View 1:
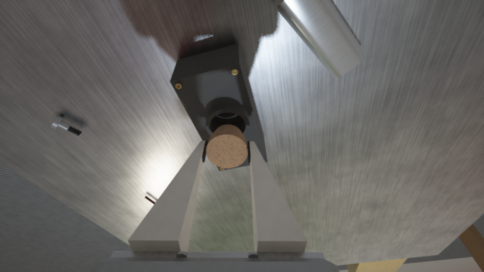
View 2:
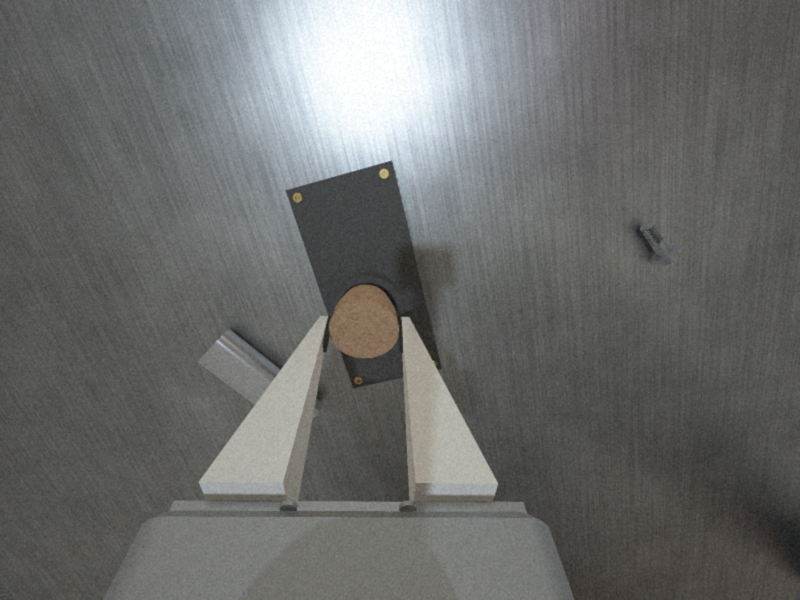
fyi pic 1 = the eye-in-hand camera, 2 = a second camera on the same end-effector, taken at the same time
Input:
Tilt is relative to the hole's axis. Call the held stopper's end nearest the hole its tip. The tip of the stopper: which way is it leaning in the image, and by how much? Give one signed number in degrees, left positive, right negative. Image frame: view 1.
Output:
-2°

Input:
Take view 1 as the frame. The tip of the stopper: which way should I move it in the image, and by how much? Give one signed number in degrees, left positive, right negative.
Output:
2°

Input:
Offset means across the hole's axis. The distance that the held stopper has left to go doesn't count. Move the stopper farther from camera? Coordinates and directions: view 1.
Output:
No

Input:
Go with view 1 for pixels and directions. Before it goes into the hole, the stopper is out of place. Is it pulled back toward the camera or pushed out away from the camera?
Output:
Pushed out

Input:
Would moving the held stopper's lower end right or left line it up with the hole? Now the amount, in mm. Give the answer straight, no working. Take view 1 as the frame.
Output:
0.5 mm left

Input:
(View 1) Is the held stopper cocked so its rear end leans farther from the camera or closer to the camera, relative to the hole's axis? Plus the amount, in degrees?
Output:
12° closer

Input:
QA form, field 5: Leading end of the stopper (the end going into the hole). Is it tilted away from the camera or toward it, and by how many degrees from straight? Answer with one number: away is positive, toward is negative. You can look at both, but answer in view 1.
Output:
12°
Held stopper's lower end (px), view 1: [228, 136]
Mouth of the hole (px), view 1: [227, 126]
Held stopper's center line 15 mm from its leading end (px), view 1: [227, 145]
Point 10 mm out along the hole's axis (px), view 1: [227, 133]
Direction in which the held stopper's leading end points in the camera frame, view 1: [-0.01, -0.54, 0.84]
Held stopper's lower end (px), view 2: [365, 305]
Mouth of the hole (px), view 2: [367, 310]
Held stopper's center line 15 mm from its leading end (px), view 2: [364, 320]
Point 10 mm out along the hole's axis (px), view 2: [366, 316]
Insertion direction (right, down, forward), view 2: [0.02, -0.35, 0.93]
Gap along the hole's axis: 7.7 mm
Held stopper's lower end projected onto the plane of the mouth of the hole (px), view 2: [366, 300]
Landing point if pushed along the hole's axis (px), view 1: [228, 131]

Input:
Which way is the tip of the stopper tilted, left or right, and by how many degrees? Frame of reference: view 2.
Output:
Left, 4 degrees

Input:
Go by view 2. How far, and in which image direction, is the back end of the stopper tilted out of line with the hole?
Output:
4° to the right
